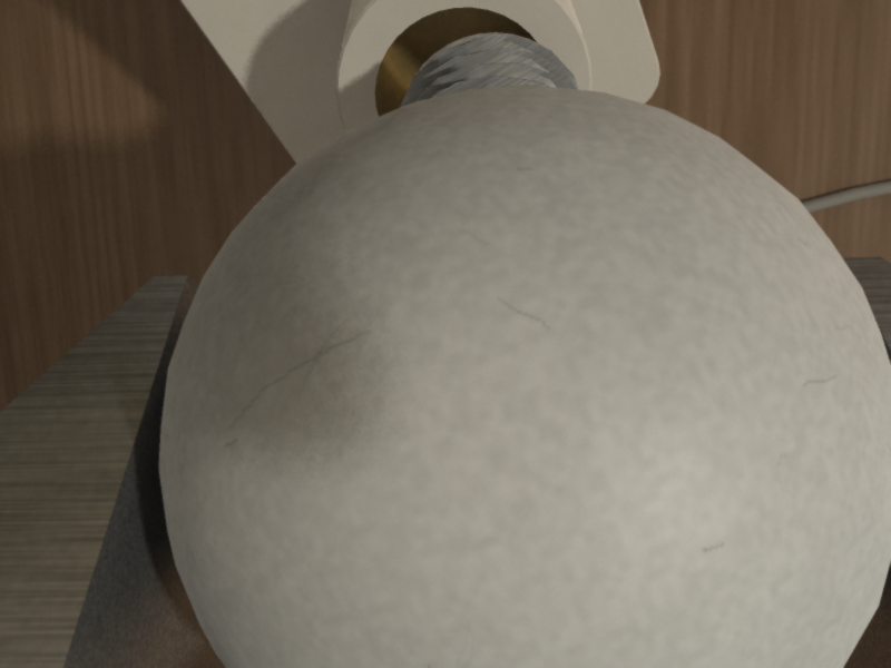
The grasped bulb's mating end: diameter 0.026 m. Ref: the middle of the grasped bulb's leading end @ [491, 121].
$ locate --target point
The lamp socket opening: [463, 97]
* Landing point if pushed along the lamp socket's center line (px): [487, 91]
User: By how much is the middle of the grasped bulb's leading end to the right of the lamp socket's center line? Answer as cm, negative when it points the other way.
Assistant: +0.36
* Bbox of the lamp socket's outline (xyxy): [375, 7, 552, 175]
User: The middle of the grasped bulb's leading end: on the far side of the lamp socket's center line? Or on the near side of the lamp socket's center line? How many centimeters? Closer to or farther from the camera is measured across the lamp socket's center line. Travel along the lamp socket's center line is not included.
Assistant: 0.07 cm to the near side
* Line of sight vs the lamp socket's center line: 26 degrees
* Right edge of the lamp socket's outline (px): [552, 88]
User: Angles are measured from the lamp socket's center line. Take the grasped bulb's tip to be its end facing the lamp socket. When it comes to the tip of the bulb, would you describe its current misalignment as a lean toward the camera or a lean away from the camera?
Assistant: Away
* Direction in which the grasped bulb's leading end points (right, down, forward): [0.01, -0.65, 0.76]
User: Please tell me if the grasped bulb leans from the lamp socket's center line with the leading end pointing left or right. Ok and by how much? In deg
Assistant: 1 degree right
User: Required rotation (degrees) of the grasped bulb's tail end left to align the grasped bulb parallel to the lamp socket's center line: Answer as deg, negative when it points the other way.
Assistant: -1
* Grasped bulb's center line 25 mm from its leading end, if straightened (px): [502, 223]
